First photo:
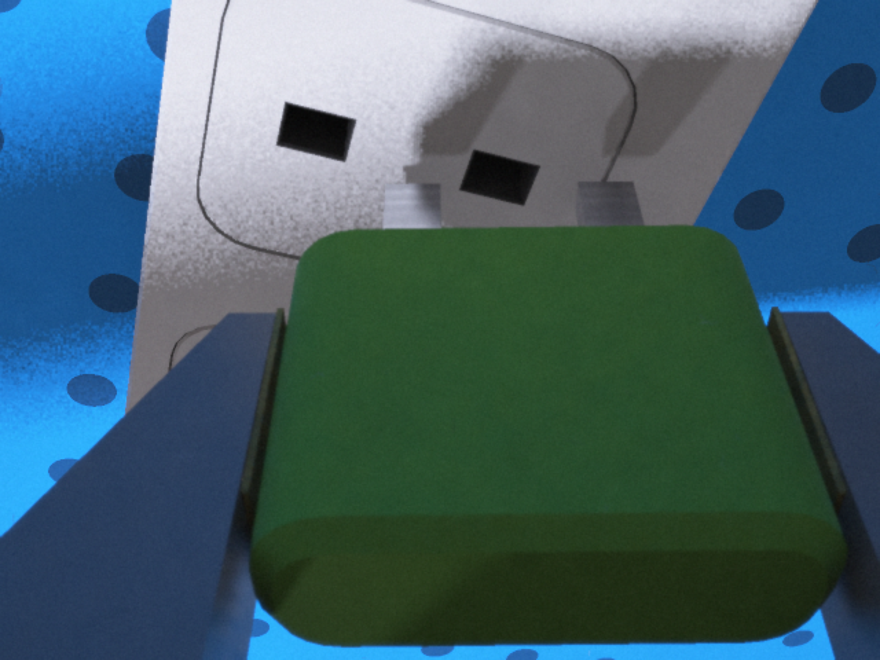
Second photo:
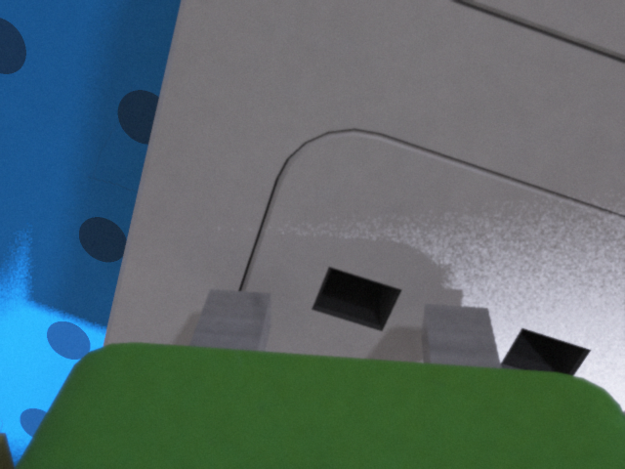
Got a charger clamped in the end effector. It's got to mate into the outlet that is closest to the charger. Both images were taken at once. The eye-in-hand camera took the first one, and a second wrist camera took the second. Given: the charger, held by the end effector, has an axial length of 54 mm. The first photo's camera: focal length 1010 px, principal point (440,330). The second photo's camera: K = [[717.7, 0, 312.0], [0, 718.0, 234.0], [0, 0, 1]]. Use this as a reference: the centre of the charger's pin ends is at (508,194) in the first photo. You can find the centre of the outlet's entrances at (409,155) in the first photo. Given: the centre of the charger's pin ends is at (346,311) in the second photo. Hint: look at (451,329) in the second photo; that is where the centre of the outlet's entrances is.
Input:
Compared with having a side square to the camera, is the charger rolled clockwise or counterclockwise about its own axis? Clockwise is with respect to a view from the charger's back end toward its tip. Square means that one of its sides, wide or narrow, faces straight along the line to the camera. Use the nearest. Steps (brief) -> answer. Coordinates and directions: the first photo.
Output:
Across its tip, its midline runs from (386,196) to (630,193)
Square to the camera, that would run from (387,207) to (631,181)
So it's rolled about 6° clockwise
Final answer: clockwise

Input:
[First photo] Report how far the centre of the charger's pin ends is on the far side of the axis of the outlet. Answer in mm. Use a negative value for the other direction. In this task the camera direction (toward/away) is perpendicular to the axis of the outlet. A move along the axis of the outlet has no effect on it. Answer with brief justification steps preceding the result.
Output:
The first photo: tip at (508,194), outlet at (409,155)
The second photo: tip at (346,311), outlet at (451,329)
Let g be the gap along the axis, d the offset away from the first photo's camera, and s the offset to the right in the first photo
s ≈ 11.4 mm
In the first photo it looks 3.8 mm out along the axis: 0.53 g + 0.84 d - 0.08 s = 3.8
In the second photo it looks -3.2 mm out along the axis: 0.61 g - 0.78 d - 0.18 s = -3.2
Solving: g = 2.9 mm, d = 3.8 mm
Final answer: 3.8

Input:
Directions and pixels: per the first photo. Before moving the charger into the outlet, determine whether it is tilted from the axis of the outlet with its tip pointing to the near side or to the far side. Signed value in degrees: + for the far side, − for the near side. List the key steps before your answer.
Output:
If it were straight, the charger would be seen about 34° from end-on
It's seen about 35° from end-on
Its back end leans 35 - 34 = 1° to the far side, so its tip points to the near side
Final answer: -1

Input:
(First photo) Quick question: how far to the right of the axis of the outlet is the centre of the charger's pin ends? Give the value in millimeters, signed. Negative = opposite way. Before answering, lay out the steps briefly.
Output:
Tip at (508,194), outlet at (409,155)
Gap along the axis ≈ 2.9 mm
Pushed straight in, it lands at (507,181)
Its miss has a component of 97.7 px right
Scale that way ≈ 8.54 px/mm
Offset = 97.7 / 8.54 = 11.4 mm
Final answer: 11.4

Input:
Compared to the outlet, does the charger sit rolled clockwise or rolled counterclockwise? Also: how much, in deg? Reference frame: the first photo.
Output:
counterclockwise, 17°

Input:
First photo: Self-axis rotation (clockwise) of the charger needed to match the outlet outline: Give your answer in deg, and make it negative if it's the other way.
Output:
17
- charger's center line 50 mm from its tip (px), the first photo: (543,553)
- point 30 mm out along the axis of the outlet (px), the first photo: (400,327)
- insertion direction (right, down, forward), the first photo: [0.00, -0.67, 0.75]
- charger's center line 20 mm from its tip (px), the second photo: (336,457)
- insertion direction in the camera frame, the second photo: [0.07, -0.49, 0.87]
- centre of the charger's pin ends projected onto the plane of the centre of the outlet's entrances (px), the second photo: (347,296)
